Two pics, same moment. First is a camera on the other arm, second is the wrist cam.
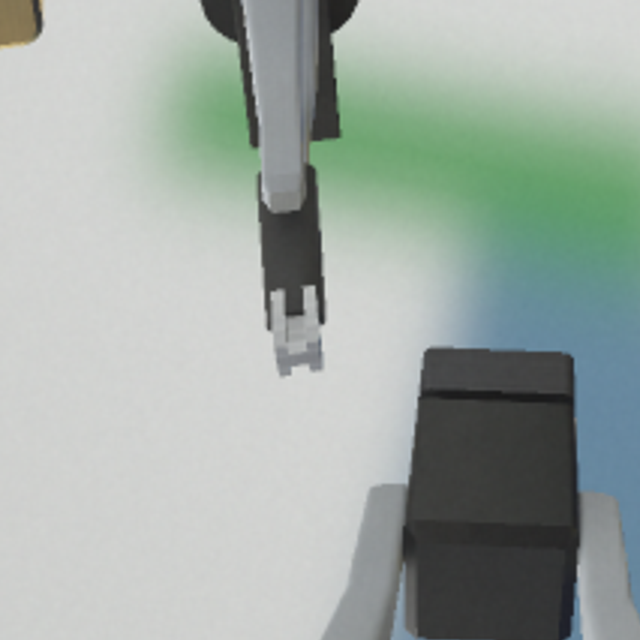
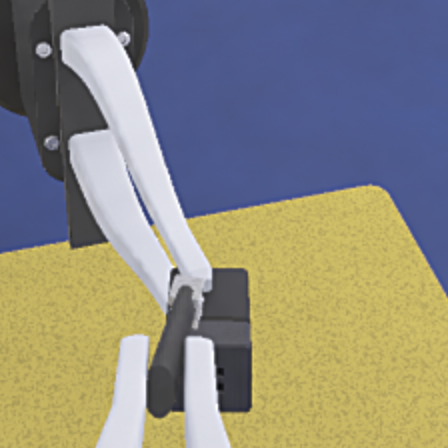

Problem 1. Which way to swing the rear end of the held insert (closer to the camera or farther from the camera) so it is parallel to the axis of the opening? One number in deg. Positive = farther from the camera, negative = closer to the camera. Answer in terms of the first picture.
4
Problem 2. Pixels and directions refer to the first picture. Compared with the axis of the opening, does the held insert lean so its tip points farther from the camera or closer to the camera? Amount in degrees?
4 degrees farther
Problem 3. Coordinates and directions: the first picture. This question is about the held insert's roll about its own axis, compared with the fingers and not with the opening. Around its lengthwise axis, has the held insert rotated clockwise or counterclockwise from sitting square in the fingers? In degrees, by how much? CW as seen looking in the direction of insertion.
1 degree clockwise
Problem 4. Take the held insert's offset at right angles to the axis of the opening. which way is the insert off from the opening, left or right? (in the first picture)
left
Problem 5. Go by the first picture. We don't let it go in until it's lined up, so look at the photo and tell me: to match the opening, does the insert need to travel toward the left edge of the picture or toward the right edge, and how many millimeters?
Toward the right edge, 22.5 mm
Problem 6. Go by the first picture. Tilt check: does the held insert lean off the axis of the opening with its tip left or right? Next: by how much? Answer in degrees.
13 degrees right
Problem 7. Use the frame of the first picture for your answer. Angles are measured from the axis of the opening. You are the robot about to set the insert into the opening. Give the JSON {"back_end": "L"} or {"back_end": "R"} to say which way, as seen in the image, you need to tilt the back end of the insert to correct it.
{"back_end": "R"}
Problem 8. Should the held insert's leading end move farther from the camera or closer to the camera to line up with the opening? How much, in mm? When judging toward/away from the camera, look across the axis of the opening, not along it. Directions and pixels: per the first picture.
0.4 mm farther
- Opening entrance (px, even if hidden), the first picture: (496,402)
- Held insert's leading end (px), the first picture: (298,359)
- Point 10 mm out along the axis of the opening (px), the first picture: (499,338)
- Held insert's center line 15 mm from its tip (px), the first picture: (292,263)
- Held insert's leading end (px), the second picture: (189,289)
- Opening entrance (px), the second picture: (207,380)
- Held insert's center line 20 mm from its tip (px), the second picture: (171,349)
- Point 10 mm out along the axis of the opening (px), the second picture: (206,423)
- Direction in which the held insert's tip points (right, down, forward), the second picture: [0.15, -0.13, 0.98]
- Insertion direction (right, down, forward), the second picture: [0.06, -0.34, 0.94]
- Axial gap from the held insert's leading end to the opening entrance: 2.4 mm
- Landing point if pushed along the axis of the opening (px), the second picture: (190,280)
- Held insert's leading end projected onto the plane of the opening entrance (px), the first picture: (295,375)
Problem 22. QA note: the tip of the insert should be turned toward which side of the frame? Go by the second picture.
Left
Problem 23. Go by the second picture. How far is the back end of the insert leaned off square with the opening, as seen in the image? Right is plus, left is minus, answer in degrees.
-6°
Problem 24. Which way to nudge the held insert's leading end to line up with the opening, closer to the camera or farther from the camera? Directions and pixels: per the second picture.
Farther
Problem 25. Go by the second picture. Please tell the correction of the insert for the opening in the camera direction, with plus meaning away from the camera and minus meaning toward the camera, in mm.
+22.2 mm
